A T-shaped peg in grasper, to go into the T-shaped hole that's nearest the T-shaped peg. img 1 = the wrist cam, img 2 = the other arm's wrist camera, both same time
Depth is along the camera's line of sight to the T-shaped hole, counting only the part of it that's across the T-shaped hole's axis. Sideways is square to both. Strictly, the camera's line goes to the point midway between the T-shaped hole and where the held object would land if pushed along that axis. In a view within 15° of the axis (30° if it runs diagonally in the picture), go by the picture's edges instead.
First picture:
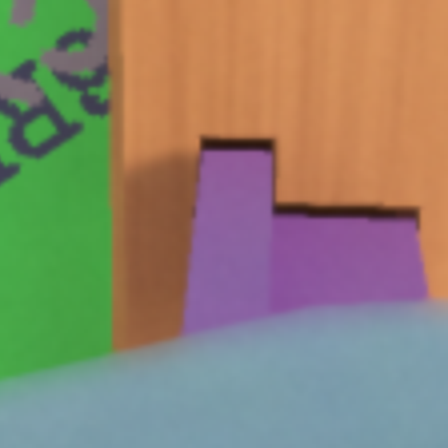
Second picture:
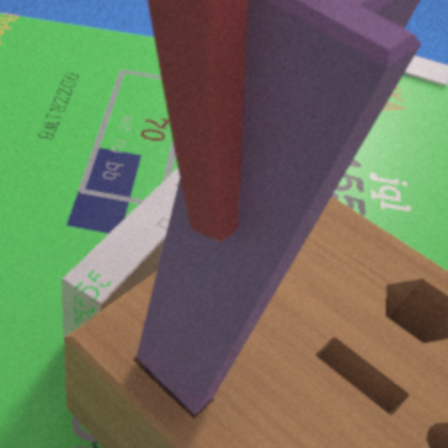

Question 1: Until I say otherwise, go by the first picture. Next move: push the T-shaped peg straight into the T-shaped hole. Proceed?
Yes. It's lined up and straight, so guide it straight in.

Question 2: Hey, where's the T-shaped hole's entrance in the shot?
x=306, y=245

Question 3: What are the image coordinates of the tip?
x=306, y=248

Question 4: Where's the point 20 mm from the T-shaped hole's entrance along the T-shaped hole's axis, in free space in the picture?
x=310, y=311

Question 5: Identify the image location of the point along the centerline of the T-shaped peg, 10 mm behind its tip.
x=307, y=283

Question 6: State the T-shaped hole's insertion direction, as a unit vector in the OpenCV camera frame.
[0.01, -0.50, 0.87]

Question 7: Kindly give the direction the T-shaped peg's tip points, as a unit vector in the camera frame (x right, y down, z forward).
[0.02, -0.53, 0.85]

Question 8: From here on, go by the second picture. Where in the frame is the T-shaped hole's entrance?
x=190, y=363

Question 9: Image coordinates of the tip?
x=191, y=362

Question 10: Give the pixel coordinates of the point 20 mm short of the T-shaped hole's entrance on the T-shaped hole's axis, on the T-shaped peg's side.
x=203, y=330

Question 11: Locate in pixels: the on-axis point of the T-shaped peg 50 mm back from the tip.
x=233, y=270

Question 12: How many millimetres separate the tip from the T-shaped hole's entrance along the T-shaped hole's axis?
0.6 mm

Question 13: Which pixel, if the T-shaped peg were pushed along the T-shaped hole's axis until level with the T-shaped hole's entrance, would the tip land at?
x=191, y=363

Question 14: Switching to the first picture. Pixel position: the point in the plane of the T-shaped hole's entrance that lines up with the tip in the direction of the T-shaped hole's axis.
x=306, y=247
